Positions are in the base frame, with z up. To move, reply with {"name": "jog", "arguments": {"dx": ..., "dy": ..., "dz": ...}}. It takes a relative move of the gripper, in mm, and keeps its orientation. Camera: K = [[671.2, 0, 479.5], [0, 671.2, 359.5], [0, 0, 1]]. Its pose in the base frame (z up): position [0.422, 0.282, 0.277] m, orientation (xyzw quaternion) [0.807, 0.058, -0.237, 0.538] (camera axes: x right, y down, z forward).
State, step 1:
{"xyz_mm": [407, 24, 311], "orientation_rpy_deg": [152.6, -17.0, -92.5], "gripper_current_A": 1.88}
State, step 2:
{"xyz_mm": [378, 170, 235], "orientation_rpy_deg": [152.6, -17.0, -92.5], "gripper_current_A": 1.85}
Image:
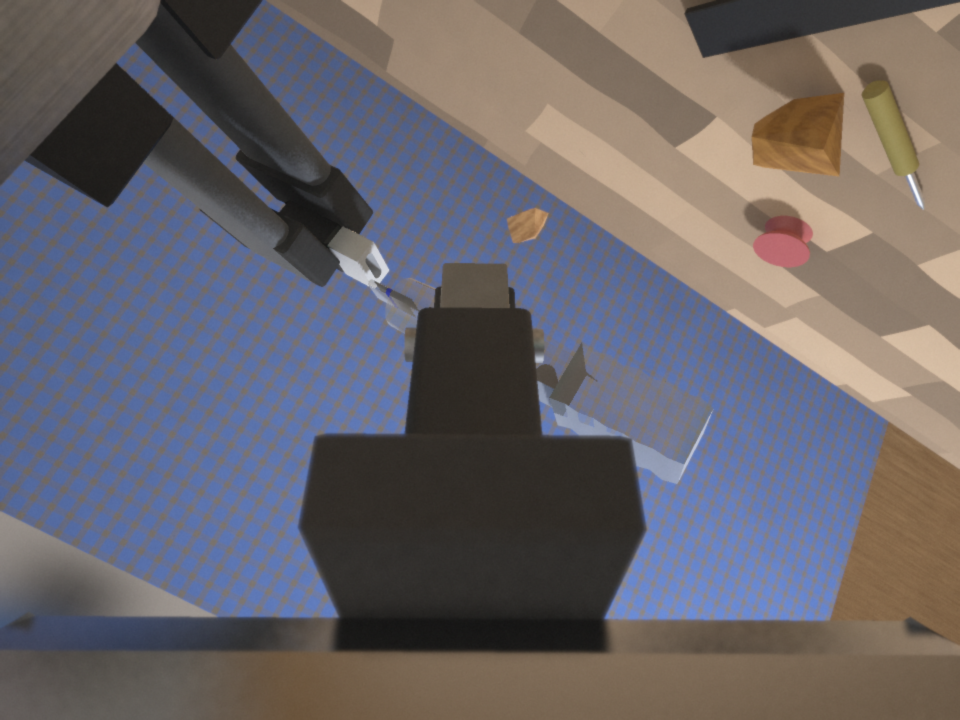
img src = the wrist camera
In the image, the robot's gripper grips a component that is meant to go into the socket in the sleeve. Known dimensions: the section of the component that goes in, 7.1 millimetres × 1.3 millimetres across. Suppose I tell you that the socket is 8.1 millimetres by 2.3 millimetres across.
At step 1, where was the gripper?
[407, 24, 311]
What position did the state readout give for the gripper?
[378, 170, 235]
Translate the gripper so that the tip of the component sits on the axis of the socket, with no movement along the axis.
{"name": "jog", "arguments": {"dx": 1, "dy": 0, "dz": -4}}
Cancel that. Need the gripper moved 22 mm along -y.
{"name": "jog", "arguments": {"dx": 0, "dy": -22, "dz": 0}}
